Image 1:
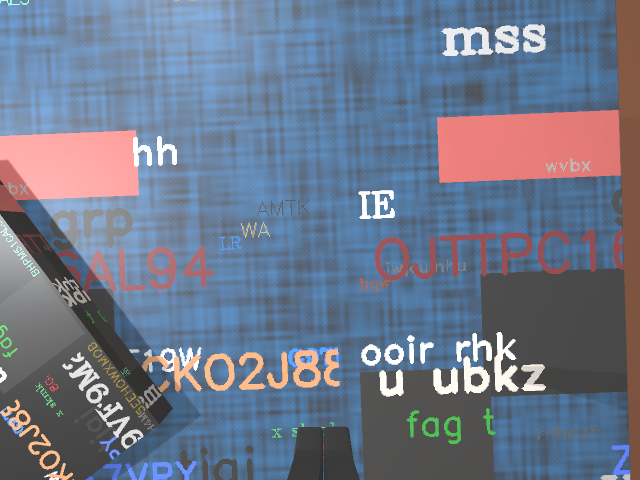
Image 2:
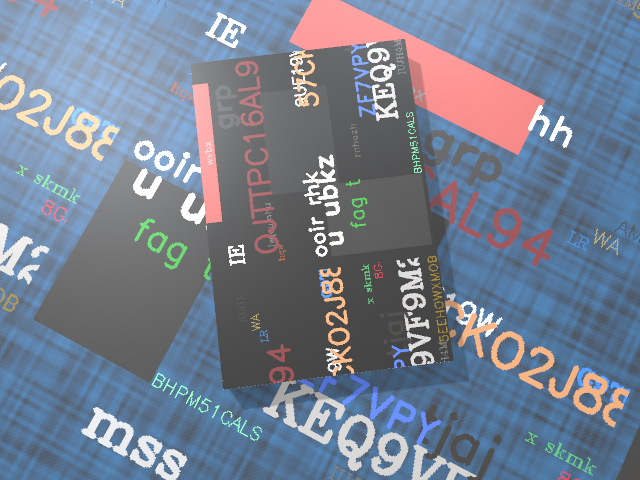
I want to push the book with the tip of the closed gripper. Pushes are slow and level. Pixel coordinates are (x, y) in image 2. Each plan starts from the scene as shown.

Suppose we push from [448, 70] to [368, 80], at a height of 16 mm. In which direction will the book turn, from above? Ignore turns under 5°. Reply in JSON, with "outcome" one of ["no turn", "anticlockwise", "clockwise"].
{"outcome": "anticlockwise"}

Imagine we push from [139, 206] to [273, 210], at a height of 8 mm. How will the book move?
It slides along with almost no turn.

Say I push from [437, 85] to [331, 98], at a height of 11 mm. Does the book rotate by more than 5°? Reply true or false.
true
